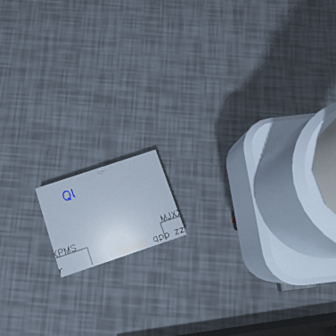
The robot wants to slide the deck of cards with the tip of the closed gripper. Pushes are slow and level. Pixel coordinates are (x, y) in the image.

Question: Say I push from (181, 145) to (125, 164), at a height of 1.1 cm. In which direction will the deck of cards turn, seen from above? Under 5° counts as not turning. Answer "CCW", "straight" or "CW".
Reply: CCW

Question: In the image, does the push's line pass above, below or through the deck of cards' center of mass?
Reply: Above it

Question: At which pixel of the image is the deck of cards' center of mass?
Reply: (110, 212)

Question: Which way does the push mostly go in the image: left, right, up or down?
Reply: left
